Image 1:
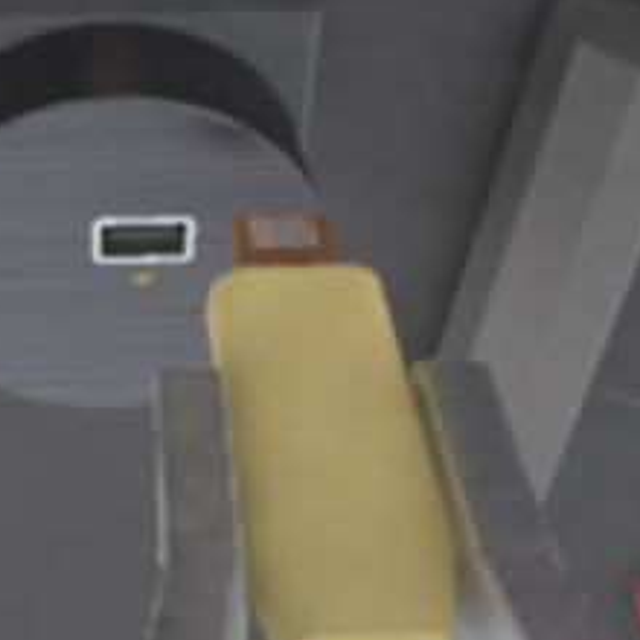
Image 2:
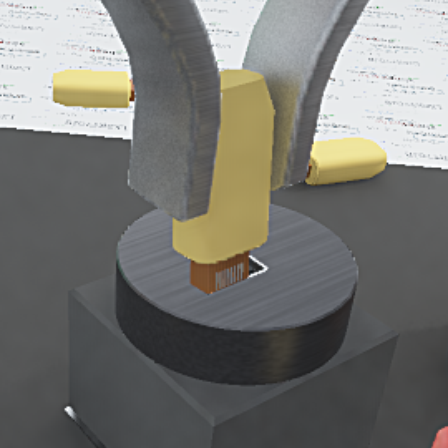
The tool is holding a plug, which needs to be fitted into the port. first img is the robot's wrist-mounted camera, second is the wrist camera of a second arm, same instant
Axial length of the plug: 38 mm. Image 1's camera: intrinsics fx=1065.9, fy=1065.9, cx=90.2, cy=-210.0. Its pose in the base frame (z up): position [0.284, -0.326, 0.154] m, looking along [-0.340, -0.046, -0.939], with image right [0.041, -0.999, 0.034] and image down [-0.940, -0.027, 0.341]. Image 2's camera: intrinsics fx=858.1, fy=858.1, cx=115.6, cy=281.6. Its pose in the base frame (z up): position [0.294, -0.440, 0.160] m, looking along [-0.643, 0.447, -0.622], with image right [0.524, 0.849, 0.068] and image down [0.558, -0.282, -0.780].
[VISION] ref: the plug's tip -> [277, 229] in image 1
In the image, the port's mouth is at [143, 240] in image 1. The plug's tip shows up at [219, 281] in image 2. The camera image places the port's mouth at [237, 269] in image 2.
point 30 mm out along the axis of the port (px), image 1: [169, 499]
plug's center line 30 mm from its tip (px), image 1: [342, 539]
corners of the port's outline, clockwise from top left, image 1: [99, 223], [188, 221], [187, 256], [98, 259]
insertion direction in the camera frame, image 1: [-0.03, -0.41, 0.91]
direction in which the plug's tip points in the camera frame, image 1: [-0.03, -0.51, 0.86]
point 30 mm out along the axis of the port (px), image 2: [254, 136]
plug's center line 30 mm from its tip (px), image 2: [223, 127]
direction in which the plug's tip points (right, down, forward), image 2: [0.04, 0.87, 0.49]
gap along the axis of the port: 8 mm
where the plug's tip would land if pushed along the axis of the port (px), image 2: [215, 314]
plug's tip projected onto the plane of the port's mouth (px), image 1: [264, 177]
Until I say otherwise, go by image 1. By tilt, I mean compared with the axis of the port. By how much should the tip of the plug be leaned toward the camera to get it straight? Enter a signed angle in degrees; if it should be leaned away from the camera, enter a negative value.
-6°
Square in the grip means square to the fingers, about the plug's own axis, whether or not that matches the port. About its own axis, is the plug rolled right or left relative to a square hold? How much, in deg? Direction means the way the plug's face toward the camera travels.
right, 3 deg
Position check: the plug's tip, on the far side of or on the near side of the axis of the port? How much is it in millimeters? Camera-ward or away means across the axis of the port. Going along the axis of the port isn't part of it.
near side, 7 mm
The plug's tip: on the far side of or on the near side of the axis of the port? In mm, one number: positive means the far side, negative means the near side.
-7
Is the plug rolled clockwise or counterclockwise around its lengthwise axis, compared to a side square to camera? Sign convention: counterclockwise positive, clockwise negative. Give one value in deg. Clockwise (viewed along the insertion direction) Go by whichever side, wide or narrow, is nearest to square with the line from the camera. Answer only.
-12
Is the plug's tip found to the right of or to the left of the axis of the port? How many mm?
right, 15 mm
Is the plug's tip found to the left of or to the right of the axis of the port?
right
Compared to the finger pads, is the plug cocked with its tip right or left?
left
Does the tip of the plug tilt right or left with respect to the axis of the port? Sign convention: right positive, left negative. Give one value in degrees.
1
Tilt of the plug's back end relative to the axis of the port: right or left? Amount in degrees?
left, 1 deg
